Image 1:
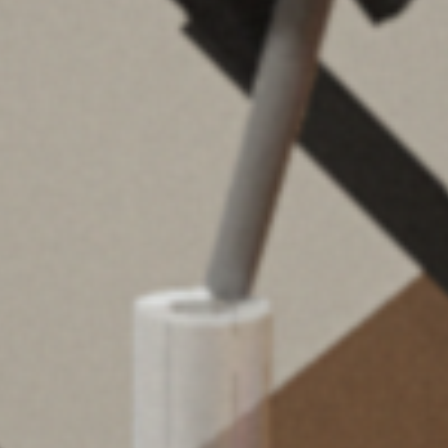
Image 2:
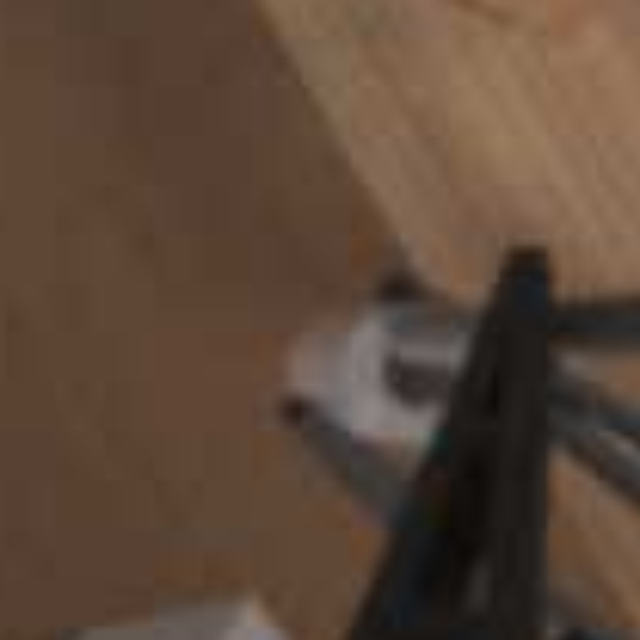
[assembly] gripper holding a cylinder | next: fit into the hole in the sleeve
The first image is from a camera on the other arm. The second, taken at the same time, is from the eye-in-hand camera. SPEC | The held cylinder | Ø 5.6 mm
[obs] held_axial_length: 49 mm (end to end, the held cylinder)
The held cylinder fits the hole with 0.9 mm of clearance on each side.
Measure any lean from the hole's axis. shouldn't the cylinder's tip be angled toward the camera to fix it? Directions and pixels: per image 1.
yes
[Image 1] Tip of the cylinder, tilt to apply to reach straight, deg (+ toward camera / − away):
15°
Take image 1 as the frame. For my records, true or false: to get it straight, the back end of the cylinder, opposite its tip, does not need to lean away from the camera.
False
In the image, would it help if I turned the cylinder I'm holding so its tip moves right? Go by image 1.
Yes
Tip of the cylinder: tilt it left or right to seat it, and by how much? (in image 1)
Right by 13°
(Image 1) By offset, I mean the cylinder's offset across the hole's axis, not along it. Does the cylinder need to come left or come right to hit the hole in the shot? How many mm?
Left, 2.6 mm
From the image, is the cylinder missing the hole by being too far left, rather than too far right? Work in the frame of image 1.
No
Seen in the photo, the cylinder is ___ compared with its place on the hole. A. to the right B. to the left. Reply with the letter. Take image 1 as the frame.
A
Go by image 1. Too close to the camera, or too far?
Too far.
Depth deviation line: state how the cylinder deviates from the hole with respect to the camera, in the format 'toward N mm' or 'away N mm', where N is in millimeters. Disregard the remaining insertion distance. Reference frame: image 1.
away 2.9 mm
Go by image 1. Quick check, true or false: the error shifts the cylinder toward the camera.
False
